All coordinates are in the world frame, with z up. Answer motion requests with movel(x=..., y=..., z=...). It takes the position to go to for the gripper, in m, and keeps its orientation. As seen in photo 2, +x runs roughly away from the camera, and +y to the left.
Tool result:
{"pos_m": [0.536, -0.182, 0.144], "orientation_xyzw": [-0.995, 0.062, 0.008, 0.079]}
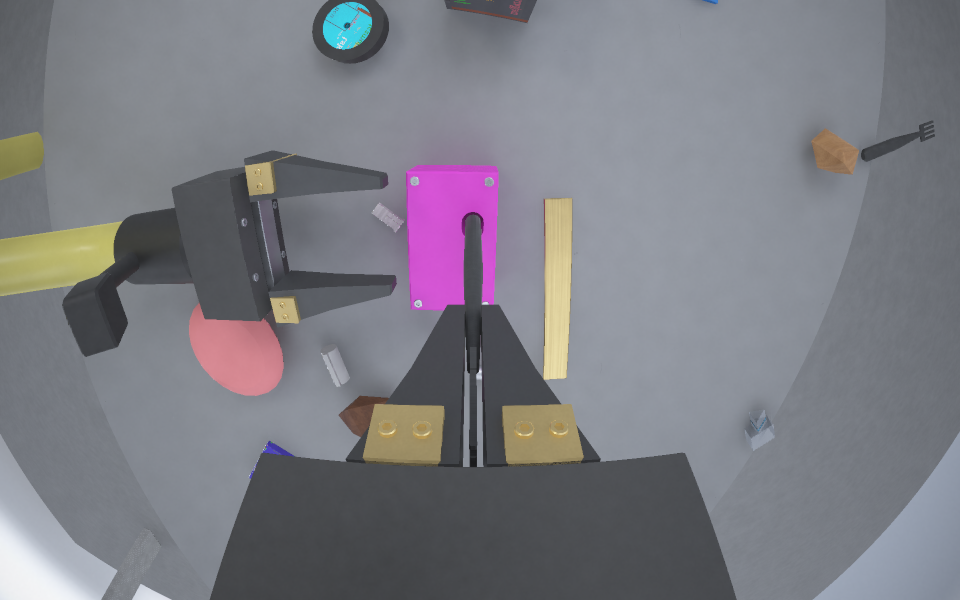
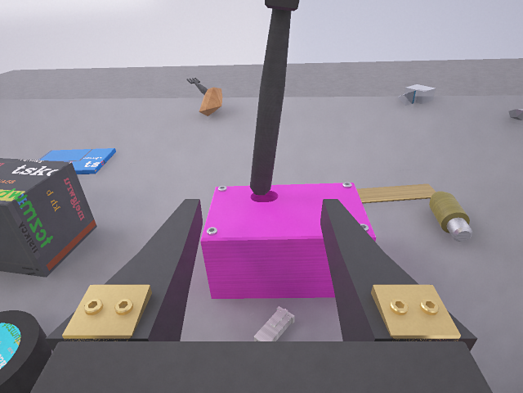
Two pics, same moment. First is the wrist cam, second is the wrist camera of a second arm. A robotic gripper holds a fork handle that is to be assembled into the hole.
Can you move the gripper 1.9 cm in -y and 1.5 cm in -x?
movel(x=0.521, y=-0.201, z=0.144)

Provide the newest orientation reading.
[-0.995, 0.062, 0.008, 0.079]

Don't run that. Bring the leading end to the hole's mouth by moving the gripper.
movel(x=0.535, y=-0.185, z=0.142)
